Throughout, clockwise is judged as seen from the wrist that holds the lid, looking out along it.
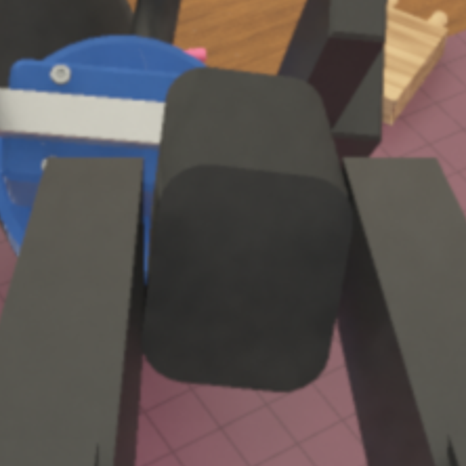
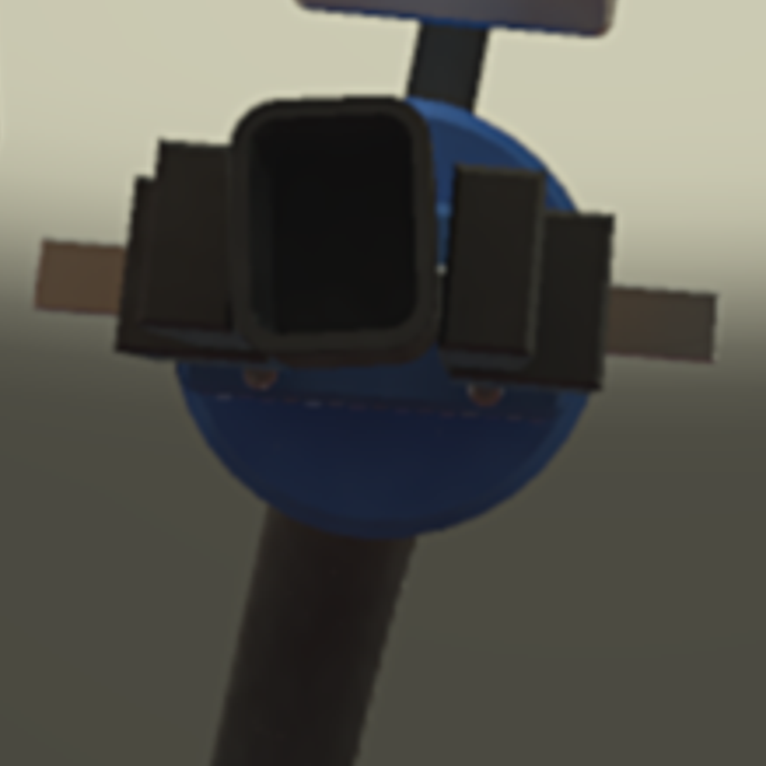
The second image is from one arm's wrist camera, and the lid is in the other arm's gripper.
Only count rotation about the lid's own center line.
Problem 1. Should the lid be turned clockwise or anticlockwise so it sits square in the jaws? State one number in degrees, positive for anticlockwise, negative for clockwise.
+7
